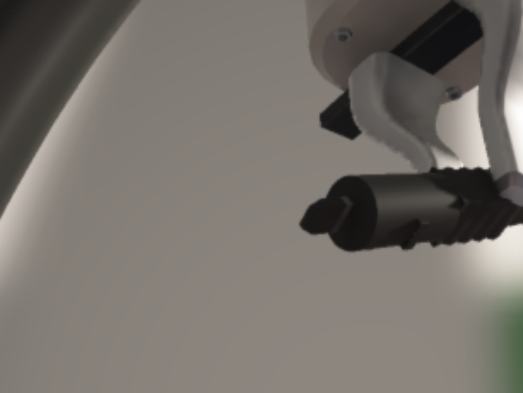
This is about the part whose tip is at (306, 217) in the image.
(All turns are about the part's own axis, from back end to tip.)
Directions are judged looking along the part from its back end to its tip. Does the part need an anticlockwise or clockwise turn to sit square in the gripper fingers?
anticlockwise
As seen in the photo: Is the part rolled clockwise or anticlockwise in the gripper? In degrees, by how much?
anticlockwise, 20 deg
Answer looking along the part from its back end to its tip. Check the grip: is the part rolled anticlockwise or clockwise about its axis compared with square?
clockwise
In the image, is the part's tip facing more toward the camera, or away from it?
toward
